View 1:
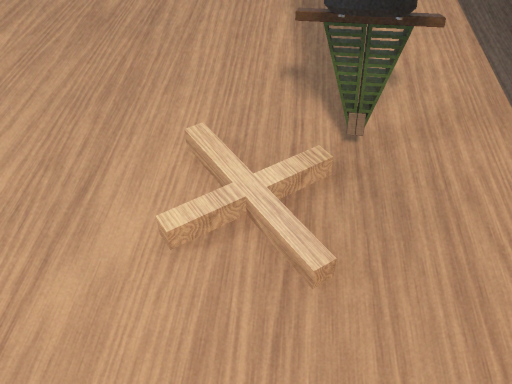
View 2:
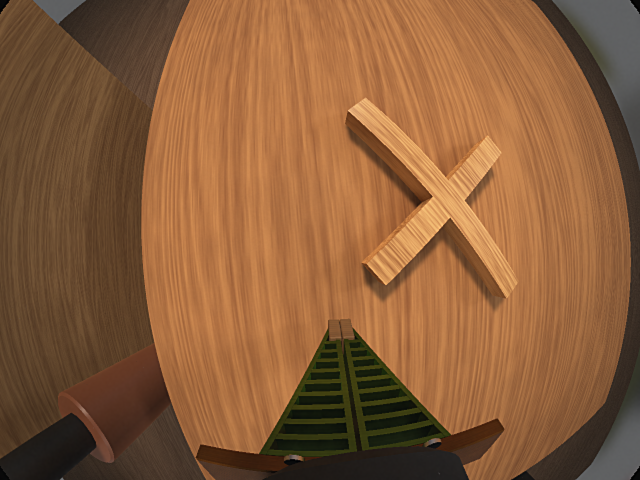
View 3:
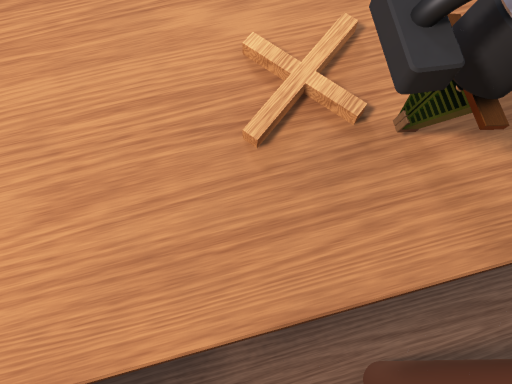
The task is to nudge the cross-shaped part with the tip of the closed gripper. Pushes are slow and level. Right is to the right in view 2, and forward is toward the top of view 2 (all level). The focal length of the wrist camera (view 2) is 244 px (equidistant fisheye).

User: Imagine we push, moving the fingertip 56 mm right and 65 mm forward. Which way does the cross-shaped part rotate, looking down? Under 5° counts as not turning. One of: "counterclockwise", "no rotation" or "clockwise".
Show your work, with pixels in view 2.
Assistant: The push goes from (338, 334) to (436, 213).
In view 2, it goes mostly up.
The center of mass is at (442, 201).
The push's line passes through the center of mass.
Pushing up, through the center of mass, slides it with almost no turn.
Answer: no rotation

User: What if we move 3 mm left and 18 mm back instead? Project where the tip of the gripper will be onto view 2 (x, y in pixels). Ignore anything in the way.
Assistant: (332, 364)

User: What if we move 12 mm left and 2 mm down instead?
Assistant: (315, 333)

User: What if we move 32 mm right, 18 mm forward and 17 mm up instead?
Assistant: (409, 306)

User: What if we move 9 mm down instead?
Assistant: (337, 328)

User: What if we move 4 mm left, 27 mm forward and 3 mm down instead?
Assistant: (331, 284)
